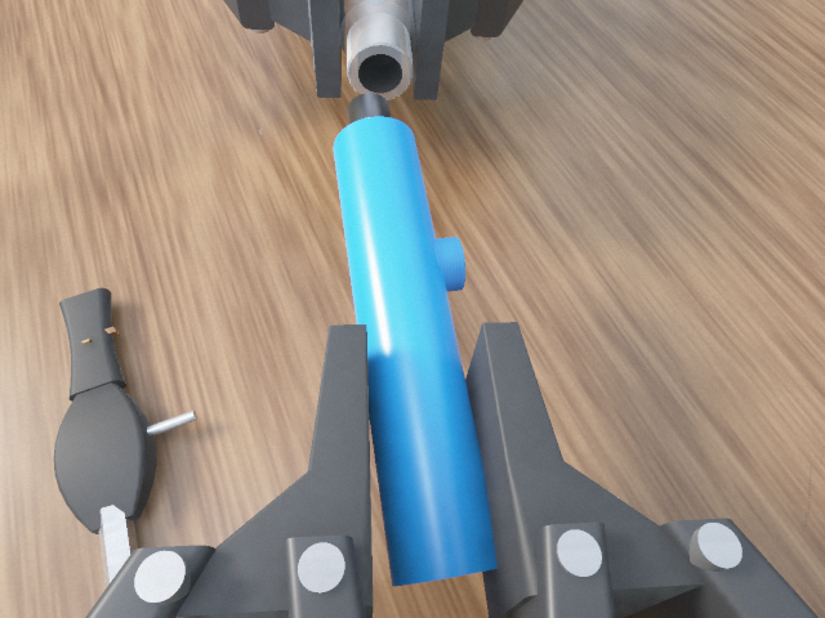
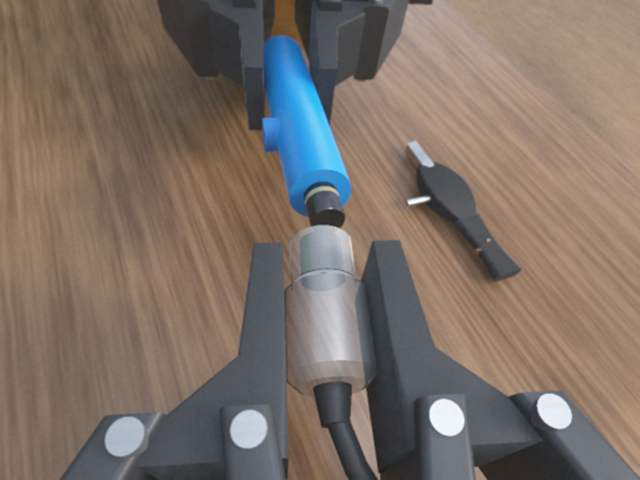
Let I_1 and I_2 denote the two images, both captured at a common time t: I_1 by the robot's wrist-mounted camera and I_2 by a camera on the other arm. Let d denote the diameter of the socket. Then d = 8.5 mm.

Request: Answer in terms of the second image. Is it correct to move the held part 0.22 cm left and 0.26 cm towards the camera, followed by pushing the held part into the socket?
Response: Not yet. Swing the held part's tail end 7° right and 7° towards the camera, pivoting on its tip. Then make that move, and push it straight in.
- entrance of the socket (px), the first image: (380, 74)
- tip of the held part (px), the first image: (367, 108)
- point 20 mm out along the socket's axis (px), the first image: (383, 145)
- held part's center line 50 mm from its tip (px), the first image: (410, 356)
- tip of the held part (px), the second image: (328, 221)
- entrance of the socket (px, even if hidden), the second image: (320, 242)
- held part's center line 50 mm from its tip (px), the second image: (294, 104)
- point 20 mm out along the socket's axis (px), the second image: (314, 172)
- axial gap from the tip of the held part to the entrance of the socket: 0.72 cm
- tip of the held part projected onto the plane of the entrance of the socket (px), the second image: (330, 248)
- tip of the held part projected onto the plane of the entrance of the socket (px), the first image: (367, 84)
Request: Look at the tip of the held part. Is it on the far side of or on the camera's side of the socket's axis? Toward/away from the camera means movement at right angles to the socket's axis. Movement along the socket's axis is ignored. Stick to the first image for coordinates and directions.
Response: far side
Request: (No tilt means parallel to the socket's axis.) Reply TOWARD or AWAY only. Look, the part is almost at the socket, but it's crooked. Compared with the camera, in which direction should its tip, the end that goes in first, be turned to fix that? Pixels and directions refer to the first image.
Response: AWAY
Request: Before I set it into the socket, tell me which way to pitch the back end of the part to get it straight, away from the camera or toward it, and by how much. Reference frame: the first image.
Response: Toward the camera by 8°
